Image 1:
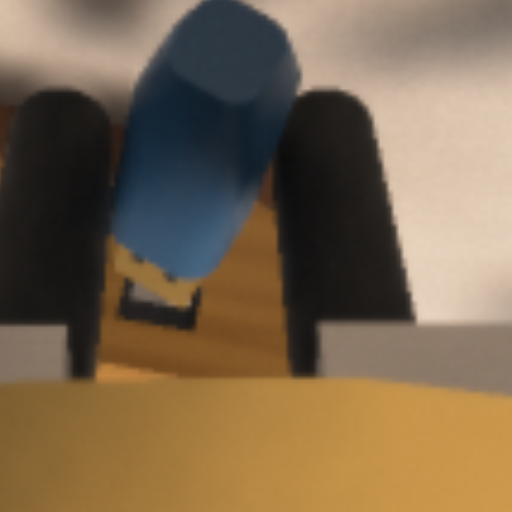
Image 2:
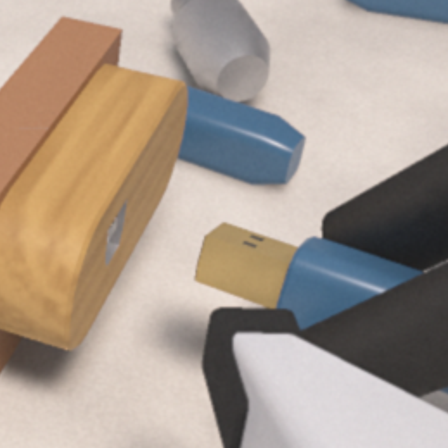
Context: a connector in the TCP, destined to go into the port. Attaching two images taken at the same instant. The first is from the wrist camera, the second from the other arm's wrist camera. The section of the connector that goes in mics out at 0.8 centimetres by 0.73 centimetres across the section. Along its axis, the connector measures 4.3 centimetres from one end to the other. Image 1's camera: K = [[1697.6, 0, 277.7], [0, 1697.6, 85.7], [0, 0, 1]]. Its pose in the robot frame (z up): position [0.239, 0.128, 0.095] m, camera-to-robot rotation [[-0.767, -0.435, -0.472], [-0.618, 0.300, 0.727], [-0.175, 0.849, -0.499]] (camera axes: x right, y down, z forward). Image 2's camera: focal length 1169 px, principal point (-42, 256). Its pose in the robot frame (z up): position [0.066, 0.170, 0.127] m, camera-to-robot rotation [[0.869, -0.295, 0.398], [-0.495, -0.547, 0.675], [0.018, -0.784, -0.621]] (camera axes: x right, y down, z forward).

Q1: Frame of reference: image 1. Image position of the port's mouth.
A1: (162, 291)
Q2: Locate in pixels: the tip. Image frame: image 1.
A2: (166, 261)
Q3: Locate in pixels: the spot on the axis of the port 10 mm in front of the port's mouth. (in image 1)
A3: (161, 252)
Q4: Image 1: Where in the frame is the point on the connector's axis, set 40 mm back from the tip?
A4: (223, 66)
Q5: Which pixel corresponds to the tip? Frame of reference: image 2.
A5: (206, 251)
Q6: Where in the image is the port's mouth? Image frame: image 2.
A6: (115, 235)
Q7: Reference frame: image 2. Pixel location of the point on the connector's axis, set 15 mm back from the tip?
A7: (312, 289)
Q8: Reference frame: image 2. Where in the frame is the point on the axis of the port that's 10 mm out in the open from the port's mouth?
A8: (182, 253)
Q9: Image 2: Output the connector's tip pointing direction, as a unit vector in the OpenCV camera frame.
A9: [-0.85, -0.33, 0.40]
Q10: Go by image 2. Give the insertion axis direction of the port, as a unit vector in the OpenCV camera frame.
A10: [-0.91, -0.27, 0.31]
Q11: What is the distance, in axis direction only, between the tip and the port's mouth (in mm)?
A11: 13.4 mm
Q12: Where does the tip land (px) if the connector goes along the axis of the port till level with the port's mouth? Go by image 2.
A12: (114, 226)
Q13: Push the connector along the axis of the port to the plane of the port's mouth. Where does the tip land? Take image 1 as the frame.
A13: (167, 312)
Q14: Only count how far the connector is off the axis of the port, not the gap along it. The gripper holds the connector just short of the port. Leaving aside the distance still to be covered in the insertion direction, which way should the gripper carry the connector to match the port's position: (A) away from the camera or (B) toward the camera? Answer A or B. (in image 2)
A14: A
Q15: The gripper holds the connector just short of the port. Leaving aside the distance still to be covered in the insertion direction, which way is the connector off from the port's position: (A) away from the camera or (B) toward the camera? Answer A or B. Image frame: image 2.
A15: B
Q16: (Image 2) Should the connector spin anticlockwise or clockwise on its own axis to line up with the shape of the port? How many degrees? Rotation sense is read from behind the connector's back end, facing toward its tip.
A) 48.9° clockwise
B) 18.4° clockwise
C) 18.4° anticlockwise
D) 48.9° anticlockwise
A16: C
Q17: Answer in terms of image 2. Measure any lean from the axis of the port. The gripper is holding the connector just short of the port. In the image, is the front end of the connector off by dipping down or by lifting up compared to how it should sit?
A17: up
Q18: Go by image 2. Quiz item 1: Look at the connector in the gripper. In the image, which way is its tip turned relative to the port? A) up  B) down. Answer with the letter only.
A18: A
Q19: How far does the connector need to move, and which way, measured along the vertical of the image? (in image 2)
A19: 1.2 mm toward the bottom
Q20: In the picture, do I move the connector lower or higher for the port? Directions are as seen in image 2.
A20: Move it lower in the picture.
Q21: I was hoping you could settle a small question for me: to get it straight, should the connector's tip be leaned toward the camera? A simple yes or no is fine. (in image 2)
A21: Yes
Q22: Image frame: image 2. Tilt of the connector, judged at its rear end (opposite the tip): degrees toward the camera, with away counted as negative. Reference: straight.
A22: 5.6°
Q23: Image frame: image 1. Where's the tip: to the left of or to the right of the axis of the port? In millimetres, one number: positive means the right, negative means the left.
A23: 0.5
